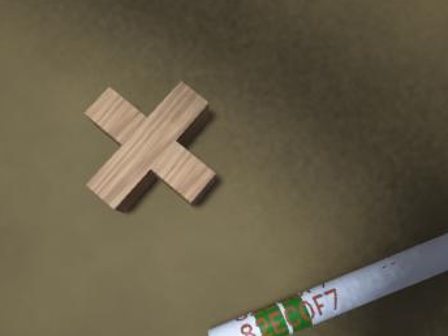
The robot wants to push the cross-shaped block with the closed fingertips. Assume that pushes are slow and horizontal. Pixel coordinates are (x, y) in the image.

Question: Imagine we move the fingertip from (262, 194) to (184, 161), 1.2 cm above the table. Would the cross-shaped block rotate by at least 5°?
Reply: No
